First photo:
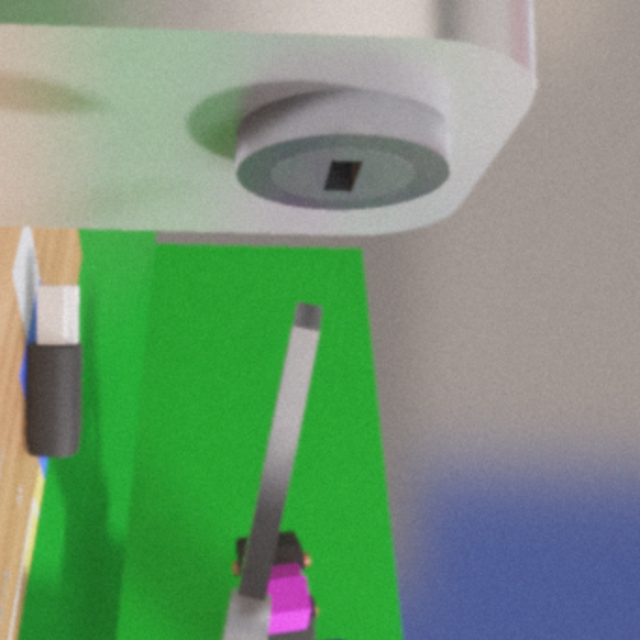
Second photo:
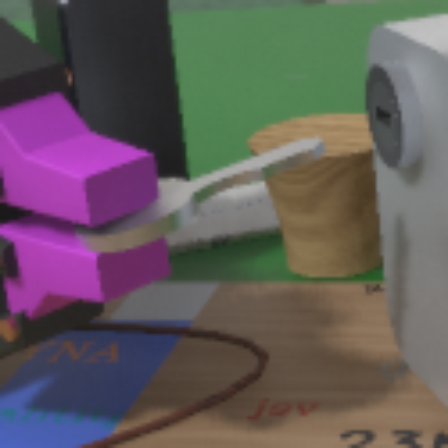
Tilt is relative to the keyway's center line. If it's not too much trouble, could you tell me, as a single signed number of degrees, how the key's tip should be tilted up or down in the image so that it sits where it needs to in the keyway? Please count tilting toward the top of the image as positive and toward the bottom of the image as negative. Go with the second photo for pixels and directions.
-10°
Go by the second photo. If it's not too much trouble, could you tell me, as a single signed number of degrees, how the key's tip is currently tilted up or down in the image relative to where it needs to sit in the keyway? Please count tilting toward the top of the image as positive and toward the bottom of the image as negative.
+10°
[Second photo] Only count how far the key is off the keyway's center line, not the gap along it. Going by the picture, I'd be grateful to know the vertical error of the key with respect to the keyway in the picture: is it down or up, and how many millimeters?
Down, 3.1 mm
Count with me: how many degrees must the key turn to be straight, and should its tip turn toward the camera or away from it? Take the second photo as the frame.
4 degrees, away from the camera.
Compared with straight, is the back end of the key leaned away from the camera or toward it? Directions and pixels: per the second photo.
Away from the camera
